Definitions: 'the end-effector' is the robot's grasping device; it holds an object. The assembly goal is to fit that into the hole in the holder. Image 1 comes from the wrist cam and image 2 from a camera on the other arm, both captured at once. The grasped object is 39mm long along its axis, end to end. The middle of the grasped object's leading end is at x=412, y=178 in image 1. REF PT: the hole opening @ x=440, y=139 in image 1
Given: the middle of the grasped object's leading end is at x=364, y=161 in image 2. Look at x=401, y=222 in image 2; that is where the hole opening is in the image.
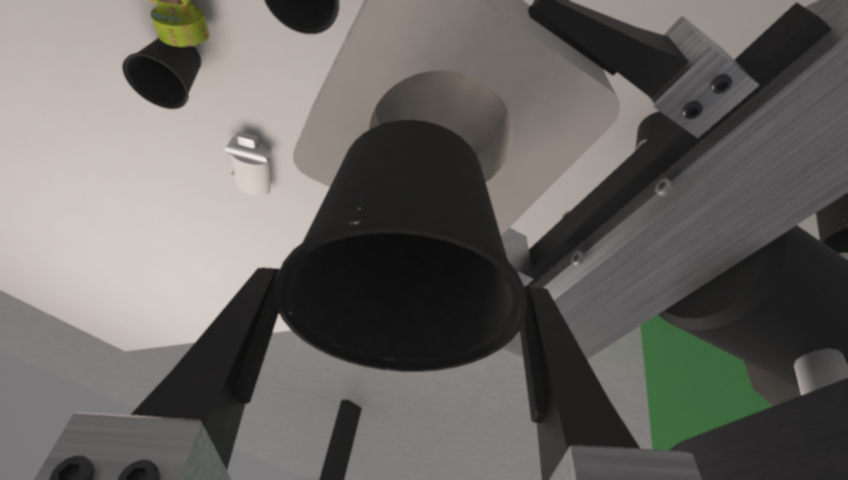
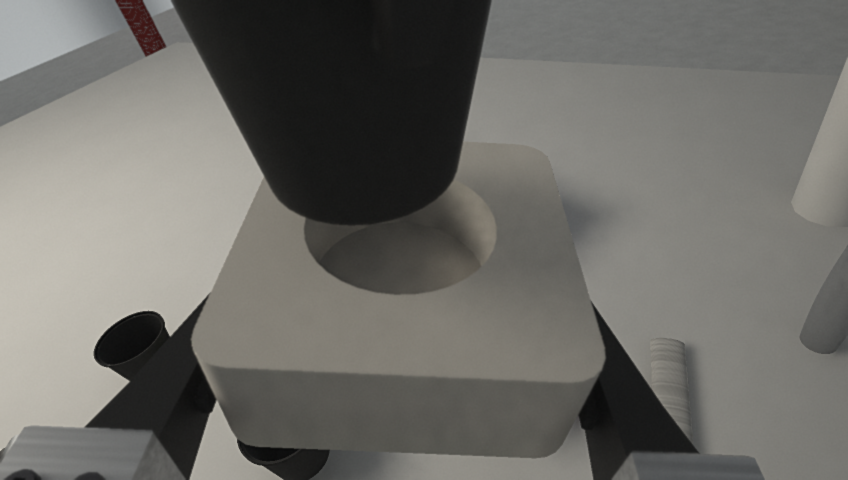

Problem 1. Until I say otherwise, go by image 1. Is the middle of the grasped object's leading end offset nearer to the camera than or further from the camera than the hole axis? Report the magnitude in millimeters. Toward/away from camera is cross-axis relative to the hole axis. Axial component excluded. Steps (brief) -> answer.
Image 1: leading end at x=412, y=178, hole at x=440, y=139
Image 2: leading end at x=364, y=161, hole at x=401, y=222
Let g be the gap along the axis, d the offset away from image 1's camera, and s the offset to the right in image 1
s ≈ -6.3 mm
In image 1 it looks 9.4 mm out along the axis: 0.53 g + 0.85 d + 0.04 s = 9.4
In image 2 it looks 10.8 mm out along the axis: 0.76 g - 0.28 d - 0.59 s = 10.8
Solving: g = 11.0 mm, d = 4.5 mm
=> further, 4.5 mm
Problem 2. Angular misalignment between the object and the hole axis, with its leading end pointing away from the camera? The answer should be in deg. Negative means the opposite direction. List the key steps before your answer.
Leading end at x=412, y=178
30 mm back along its center line: x=403, y=277
If it were straight, that would be at x=403, y=268
The difference has a component of 8.4 px further from the camera
At about 3.39 px/mm, that's 8.4 / 3.39 = 2.5 mm
Its back end leans asin(2.5 / 30) = 5° that way, so its leading end points nearer to the camera
=> -5
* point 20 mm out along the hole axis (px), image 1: x=439, y=187
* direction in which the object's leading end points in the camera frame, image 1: [0.04, -0.75, 0.66]
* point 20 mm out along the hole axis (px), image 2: x=403, y=128
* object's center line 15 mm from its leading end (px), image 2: x=353, y=82
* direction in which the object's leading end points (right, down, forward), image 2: [0.03, 0.71, 0.71]
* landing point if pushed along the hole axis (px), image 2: x=366, y=209
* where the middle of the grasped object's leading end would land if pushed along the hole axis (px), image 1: x=414, y=153
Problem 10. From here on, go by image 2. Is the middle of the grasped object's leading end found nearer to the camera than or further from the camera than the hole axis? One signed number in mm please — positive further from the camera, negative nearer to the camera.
4.1
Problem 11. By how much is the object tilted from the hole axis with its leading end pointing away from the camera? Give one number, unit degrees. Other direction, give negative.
2
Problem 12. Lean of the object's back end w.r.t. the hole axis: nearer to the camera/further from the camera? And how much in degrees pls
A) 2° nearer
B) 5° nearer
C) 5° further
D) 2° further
A
